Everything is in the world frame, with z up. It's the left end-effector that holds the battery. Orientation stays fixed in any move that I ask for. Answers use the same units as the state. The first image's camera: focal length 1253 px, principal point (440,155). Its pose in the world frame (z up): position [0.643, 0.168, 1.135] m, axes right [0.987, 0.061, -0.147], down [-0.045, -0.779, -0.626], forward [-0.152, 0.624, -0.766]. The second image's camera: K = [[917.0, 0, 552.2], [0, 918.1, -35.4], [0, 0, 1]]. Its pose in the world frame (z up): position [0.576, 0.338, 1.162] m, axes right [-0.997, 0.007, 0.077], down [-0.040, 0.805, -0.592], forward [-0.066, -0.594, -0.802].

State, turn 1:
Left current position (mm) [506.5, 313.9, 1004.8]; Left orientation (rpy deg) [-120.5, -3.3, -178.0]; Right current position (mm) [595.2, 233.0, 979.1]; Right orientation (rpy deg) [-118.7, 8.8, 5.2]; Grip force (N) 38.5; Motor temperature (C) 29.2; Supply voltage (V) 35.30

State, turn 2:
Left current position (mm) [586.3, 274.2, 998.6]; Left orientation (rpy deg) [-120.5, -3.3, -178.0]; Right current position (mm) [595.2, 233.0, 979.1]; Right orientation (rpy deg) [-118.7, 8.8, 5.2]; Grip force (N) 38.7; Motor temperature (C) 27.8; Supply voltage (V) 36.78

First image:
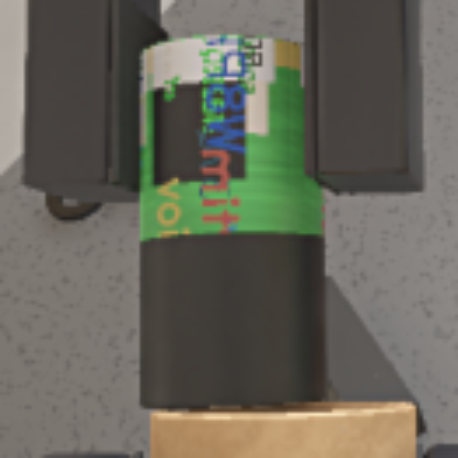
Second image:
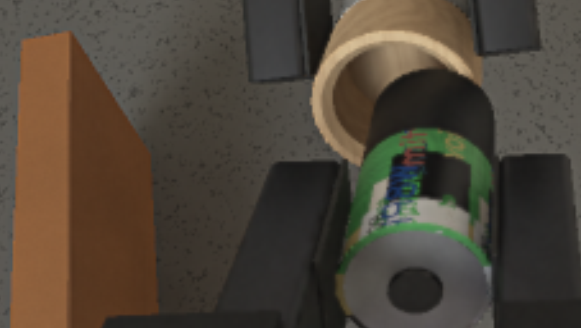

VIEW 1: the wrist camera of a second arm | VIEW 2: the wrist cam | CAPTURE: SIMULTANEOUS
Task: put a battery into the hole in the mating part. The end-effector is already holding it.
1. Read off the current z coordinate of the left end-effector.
998.6
